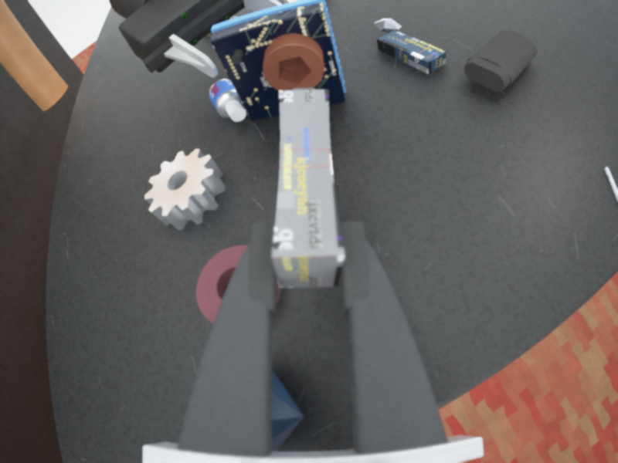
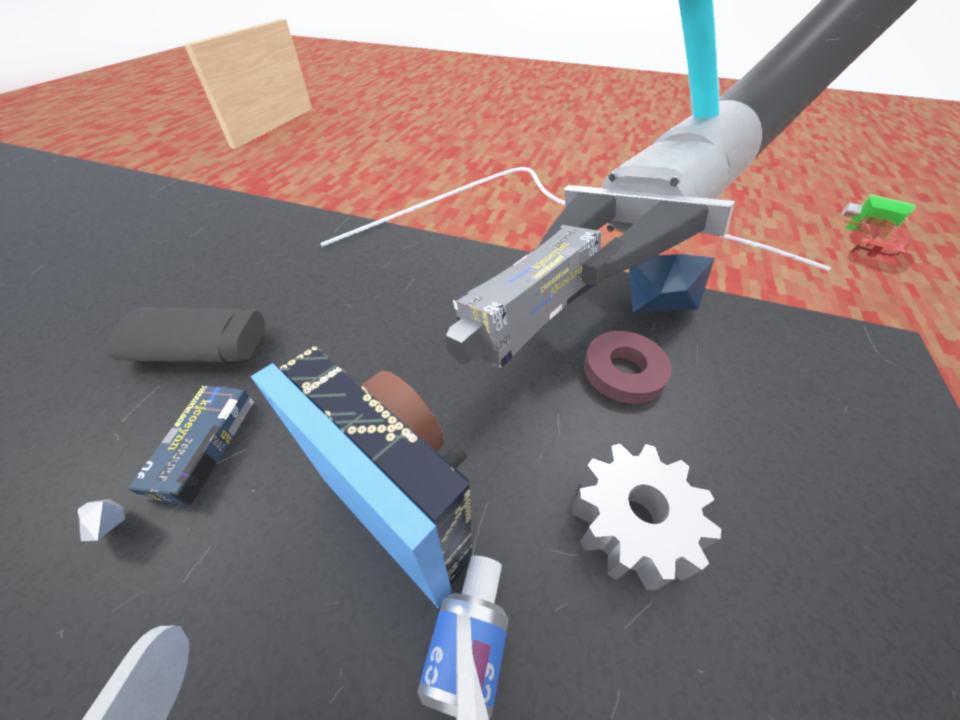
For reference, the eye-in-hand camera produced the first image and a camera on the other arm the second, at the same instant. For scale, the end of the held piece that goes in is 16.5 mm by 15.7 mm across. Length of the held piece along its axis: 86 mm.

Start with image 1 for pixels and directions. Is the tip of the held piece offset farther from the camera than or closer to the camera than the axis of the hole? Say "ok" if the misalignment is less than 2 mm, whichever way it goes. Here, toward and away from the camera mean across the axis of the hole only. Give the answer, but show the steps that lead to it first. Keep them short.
Image 1: leading end at (304,97), hole at (293,70)
Image 2: leading end at (457,350), hole at (410,409)
Let g be the gap along the axis, d the offset away from image 1's camera, and s the offset to the right in image 1
s ≈ 5.1 mm
In image 1 it looks 12.6 mm out along the axis: 0.55 g + 0.84 d - 0.02 s = 12.6
In image 2 it looks 26.8 mm out along the axis: 0.96 g - 0.2 d - 0.21 s = 26.8
Solving: g = 28.3 mm, d = -3.4 mm
Answer: closer

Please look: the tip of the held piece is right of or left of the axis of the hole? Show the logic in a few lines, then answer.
Leading end at (304,97), hole at (293,70)
Gap along the axis ≈ 28.4 mm
Pushed straight in, it lands at (303,65)
Its miss has a component of 9.7 px right
Scale that way ≈ 1.91 px/mm
Offset = 9.7 / 1.91 = 5.1 mm
Answer: right

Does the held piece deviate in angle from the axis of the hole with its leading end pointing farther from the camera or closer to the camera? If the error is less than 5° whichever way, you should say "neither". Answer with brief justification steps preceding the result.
If it were straight, the held piece would be seen about 38° from end-on
It's seen about 38° from end-on
Its rear end leans 38 - 38 = 0°
Answer: neither

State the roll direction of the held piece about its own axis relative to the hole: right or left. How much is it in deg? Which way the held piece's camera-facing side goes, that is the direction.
13° right

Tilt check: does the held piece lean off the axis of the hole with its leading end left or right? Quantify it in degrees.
0°

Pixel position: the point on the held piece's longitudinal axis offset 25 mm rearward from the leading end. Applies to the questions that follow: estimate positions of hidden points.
(304,134)

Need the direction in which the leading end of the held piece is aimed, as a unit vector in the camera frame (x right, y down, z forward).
[-0.03, -0.87, 0.48]

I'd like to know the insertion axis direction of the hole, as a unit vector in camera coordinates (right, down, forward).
[-0.02, -0.87, 0.49]

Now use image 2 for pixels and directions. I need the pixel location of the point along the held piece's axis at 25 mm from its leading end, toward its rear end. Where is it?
(500,317)

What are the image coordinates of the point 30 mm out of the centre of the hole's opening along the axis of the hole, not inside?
(471,359)

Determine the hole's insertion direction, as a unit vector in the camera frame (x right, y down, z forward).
[-0.67, 0.56, -0.49]

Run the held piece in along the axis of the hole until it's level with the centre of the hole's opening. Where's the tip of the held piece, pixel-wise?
(398,397)
